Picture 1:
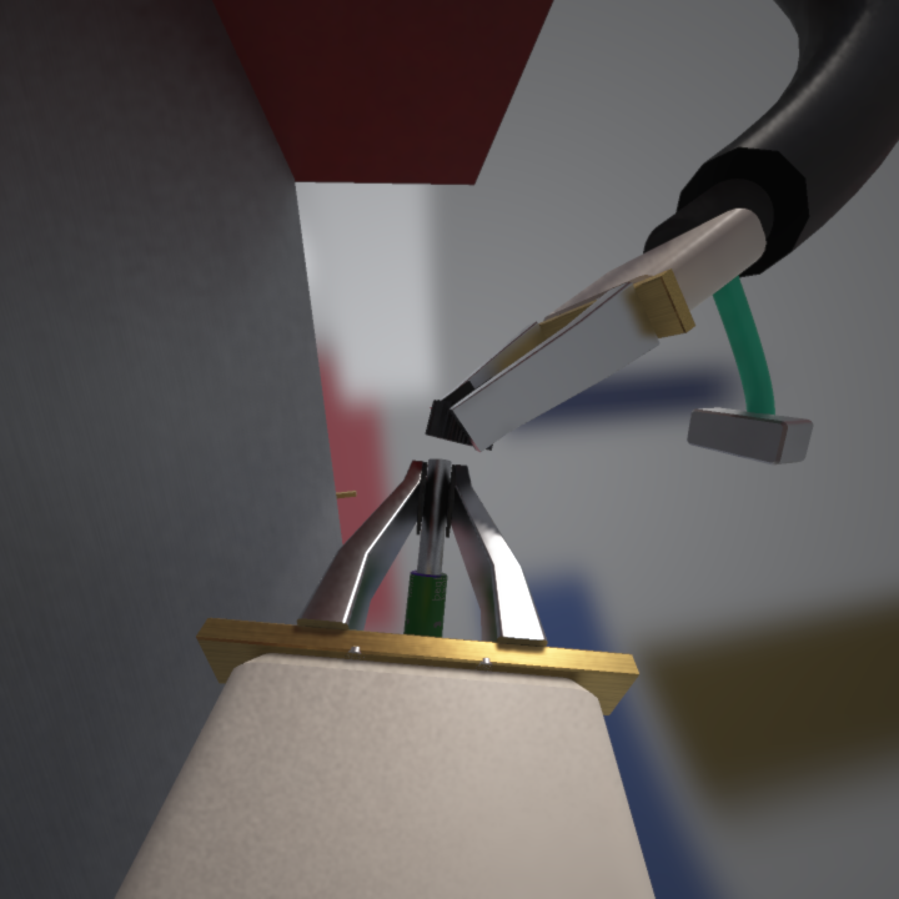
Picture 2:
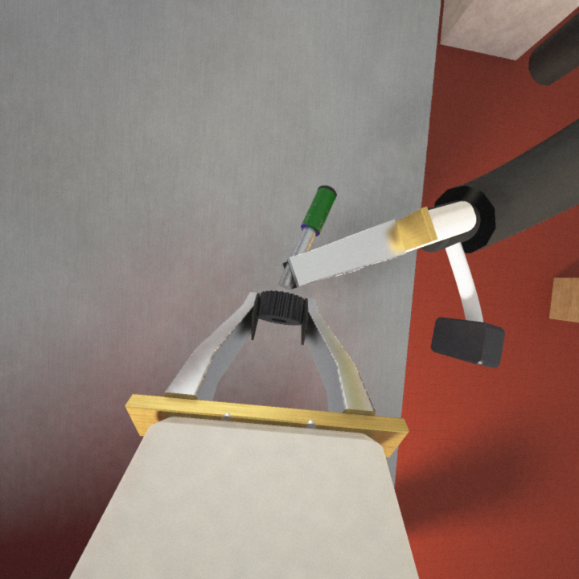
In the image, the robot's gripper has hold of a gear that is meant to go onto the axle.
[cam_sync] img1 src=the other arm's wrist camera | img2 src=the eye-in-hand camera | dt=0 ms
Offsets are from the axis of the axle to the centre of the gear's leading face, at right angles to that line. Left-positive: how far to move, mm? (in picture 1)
8 mm

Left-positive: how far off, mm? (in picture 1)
-8 mm

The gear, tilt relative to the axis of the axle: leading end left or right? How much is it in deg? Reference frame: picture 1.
left, 8°

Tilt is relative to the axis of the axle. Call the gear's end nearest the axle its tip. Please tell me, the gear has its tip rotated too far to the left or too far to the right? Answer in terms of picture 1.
Too far to the left.

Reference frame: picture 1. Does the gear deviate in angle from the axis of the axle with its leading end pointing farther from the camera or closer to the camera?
farther

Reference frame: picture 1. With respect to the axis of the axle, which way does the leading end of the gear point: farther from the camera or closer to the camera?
farther
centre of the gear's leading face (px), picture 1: [458, 442]
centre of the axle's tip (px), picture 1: [440, 461]
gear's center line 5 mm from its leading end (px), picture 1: [460, 432]
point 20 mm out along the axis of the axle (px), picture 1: [443, 422]
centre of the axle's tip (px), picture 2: [284, 286]
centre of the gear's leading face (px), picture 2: [282, 297]
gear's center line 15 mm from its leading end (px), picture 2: [279, 317]
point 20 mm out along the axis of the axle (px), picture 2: [274, 309]
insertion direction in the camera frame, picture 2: [0.40, -0.89, 0.22]
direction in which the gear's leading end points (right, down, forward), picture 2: [0.15, -0.94, 0.30]
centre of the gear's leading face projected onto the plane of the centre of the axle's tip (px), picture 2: [288, 285]
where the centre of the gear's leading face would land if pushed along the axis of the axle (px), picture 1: [456, 462]

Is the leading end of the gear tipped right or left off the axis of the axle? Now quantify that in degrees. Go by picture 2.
left, 14°

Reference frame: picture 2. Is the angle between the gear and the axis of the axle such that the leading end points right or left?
left

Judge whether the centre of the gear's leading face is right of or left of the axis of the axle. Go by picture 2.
right

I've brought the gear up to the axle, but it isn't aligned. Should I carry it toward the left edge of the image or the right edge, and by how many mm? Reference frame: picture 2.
The left edge, 2 mm
